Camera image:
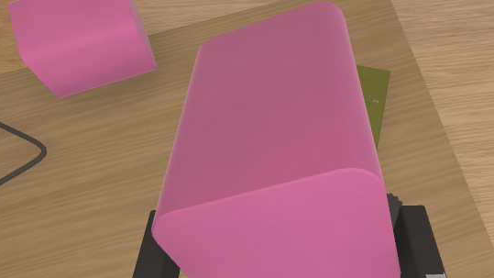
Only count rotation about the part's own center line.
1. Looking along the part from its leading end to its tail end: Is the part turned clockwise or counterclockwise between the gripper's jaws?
Clockwise

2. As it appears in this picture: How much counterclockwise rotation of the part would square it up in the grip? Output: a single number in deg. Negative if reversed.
-17.2
